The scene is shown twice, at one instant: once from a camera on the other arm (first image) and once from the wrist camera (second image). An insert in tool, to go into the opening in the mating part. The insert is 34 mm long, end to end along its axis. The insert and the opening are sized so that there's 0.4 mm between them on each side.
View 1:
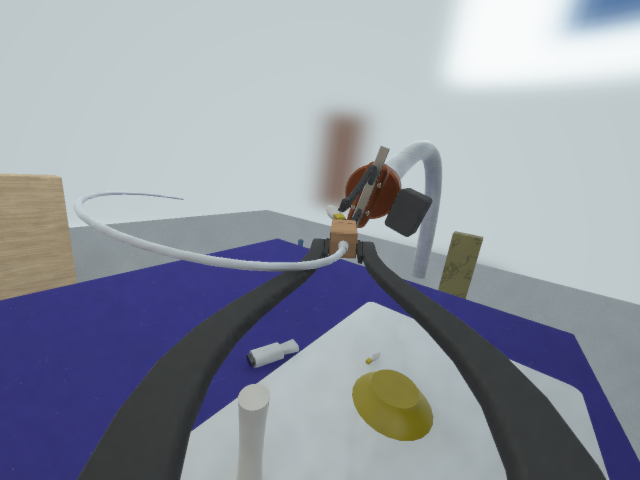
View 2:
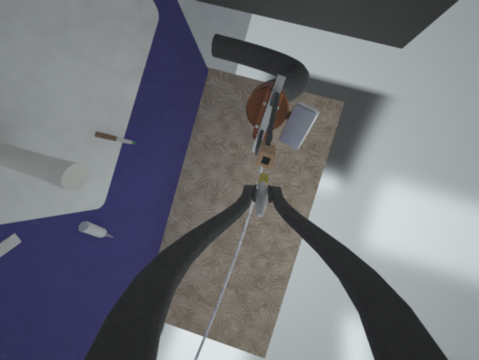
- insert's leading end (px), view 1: [340, 221]
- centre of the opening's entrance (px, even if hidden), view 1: [343, 231]
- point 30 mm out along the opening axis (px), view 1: [343, 218]
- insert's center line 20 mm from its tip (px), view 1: [333, 212]
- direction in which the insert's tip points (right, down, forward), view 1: [0.18, 0.40, -0.90]
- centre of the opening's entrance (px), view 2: [265, 160]
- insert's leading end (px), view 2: [263, 176]
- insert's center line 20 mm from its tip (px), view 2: [261, 197]
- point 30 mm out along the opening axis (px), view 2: [265, 179]
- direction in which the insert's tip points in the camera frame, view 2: [0.14, -0.74, 0.66]
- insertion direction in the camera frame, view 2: [0.13, -0.52, 0.84]
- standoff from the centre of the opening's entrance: 24 mm
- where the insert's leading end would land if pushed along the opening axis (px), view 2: [263, 162]
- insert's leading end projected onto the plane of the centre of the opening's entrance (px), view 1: [340, 232]
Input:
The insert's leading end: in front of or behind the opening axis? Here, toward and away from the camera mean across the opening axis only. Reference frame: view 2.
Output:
behind
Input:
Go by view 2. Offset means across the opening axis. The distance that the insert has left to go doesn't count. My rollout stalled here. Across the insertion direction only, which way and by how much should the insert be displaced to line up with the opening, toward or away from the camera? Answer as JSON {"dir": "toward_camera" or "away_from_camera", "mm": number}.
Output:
{"dir": "toward_camera", "mm": 1}
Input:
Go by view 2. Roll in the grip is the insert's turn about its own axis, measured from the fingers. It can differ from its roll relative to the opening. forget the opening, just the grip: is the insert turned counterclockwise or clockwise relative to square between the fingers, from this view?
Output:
clockwise
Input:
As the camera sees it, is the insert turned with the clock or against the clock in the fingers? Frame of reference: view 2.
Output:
with
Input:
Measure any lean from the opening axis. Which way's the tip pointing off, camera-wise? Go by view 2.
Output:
Toward the camera.
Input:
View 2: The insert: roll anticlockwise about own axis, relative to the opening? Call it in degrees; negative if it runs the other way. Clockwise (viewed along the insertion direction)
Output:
1
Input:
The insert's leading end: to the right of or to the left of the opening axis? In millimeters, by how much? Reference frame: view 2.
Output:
left, 1 mm
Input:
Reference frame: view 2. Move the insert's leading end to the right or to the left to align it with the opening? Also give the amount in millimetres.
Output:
right, 1 mm
